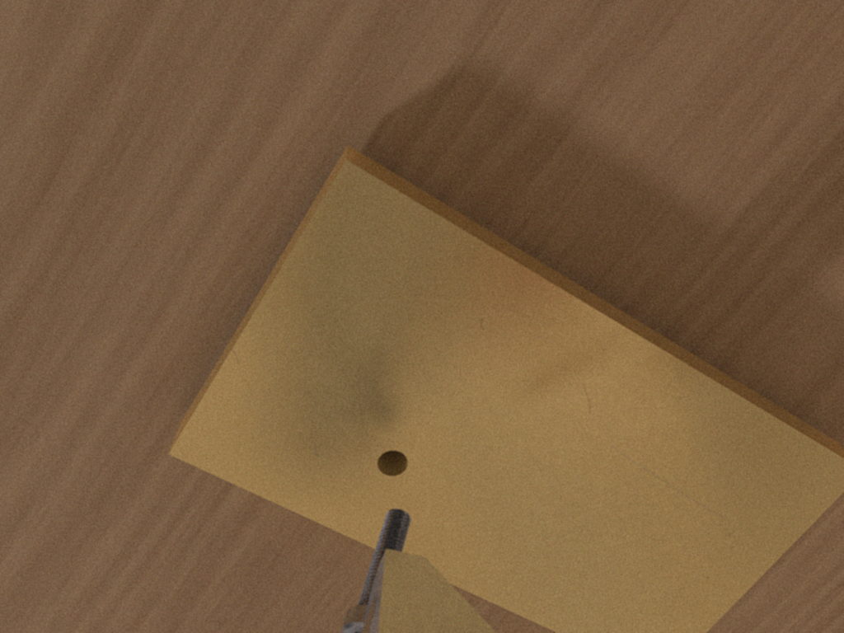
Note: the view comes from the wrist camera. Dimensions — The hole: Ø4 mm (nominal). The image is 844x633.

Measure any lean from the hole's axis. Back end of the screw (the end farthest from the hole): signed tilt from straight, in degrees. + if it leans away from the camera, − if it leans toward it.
8°

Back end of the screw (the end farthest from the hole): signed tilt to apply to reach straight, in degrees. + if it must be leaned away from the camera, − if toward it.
-8°

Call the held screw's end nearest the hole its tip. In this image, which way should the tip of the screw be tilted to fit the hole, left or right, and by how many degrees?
Left, 15 degrees

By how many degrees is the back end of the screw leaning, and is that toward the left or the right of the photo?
15°, toward the left.

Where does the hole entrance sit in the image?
x=392, y=463

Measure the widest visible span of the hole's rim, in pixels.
31 px

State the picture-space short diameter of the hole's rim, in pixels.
26 px

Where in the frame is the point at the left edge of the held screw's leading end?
x=386, y=515

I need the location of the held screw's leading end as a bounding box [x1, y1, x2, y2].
[386, 507, 411, 525]

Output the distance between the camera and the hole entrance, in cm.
10.9 cm

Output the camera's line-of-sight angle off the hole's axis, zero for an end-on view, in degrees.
34 degrees

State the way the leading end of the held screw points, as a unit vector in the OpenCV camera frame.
[0.20, -0.54, 0.82]

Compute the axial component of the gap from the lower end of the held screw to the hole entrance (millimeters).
11.3 mm

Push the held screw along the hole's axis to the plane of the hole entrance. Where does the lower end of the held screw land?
x=395, y=461

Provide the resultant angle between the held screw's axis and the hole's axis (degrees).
17 degrees
